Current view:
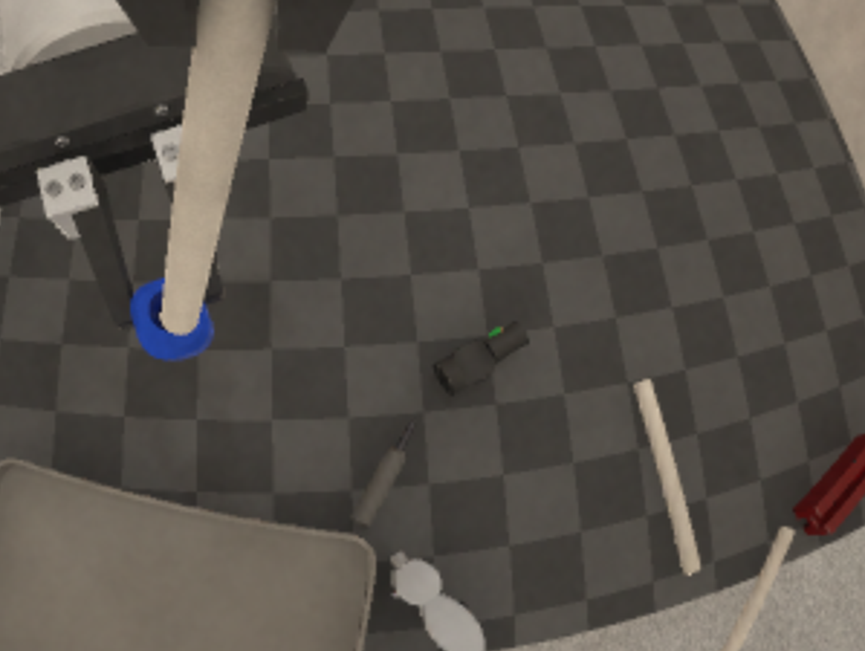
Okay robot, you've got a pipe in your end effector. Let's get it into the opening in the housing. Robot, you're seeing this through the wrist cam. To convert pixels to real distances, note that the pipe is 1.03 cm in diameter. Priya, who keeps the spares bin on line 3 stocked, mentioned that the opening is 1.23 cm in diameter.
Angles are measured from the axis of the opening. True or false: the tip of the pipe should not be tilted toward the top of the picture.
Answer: False
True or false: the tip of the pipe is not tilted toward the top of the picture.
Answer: True
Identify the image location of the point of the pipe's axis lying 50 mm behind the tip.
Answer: (194, 231)
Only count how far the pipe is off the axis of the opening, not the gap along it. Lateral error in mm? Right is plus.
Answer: 4.0 mm
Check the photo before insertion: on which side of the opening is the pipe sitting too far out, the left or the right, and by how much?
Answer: The right, 4.0 mm
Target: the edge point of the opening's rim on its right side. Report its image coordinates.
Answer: (190, 310)
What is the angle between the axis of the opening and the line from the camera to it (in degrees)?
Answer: 9°
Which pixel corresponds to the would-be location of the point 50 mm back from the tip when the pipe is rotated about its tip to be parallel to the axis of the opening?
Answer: (150, 295)
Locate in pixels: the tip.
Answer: (179, 317)
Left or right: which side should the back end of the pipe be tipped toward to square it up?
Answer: Left
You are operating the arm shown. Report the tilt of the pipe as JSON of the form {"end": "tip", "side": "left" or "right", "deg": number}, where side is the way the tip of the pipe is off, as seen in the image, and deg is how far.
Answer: {"end": "tip", "side": "left", "deg": 9}
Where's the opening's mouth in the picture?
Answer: (169, 309)
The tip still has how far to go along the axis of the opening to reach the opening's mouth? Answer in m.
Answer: Hard to tell from nearly end-on: roughly 0.0020 to 0.0220 m. A look from the side would settle it.
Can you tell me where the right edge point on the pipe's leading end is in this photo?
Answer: (198, 319)
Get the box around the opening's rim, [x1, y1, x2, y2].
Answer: [148, 289, 190, 330]
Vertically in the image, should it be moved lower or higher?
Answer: Higher
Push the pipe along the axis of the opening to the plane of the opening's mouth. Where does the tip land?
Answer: (183, 320)
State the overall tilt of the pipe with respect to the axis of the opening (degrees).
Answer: 19°
